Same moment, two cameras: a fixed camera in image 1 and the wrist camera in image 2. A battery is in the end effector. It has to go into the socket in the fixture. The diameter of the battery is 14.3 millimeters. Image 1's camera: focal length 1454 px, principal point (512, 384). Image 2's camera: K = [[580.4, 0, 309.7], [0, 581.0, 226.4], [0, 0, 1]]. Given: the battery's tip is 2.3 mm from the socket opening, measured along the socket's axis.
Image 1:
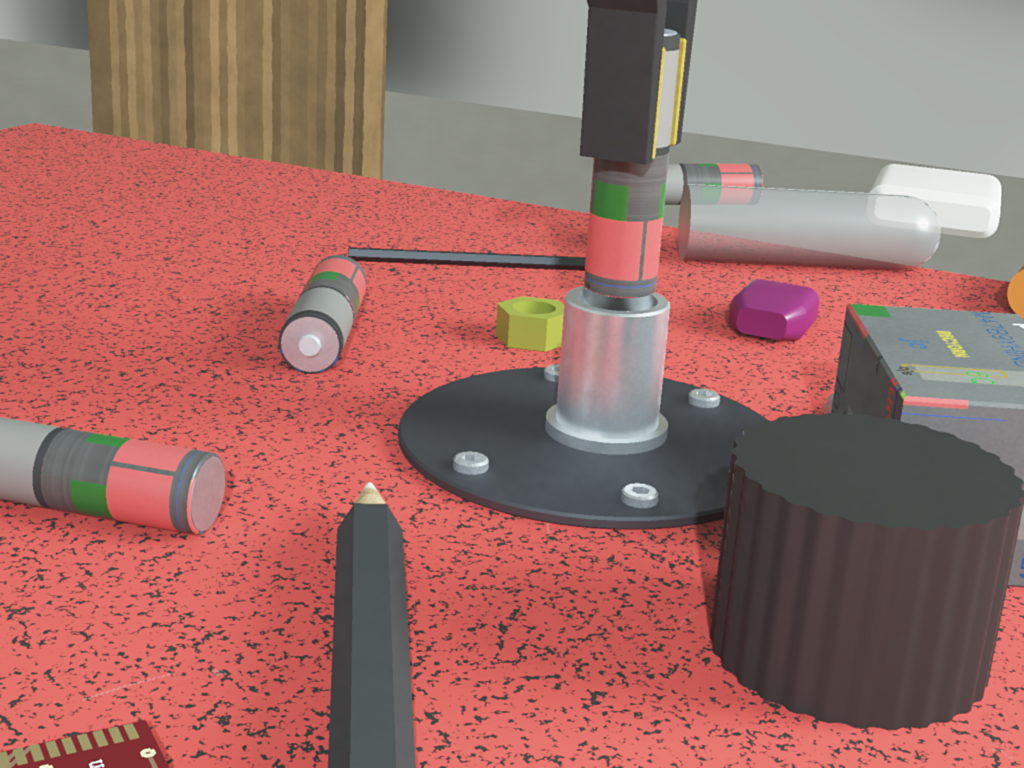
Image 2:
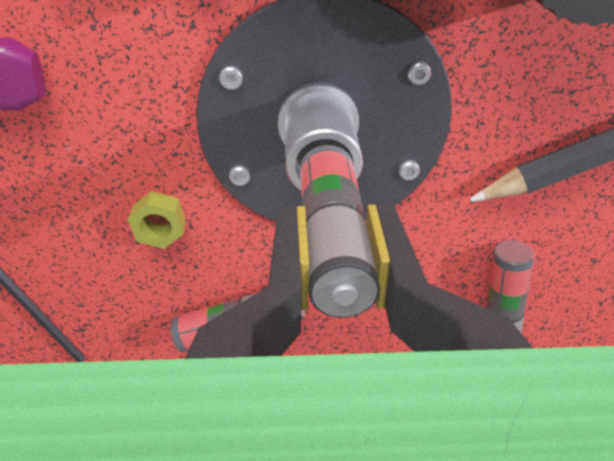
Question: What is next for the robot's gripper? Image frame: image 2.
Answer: It's lined up and straight, so guide it straight in.
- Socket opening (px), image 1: (617, 298)
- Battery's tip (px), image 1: (619, 288)
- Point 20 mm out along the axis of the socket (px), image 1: (625, 200)
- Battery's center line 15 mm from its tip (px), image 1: (626, 214)
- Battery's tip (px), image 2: (326, 168)
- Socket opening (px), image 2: (324, 165)
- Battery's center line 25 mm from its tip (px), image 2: (334, 221)
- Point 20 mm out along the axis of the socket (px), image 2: (330, 205)
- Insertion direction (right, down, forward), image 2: [-0.05, -0.58, 0.81]
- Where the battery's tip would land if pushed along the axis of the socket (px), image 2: (325, 164)
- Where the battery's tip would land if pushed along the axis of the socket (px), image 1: (618, 299)
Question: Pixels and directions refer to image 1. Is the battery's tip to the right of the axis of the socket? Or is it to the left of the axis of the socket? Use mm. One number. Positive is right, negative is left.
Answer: 0.3
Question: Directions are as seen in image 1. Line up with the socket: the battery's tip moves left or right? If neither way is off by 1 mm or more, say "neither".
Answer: neither
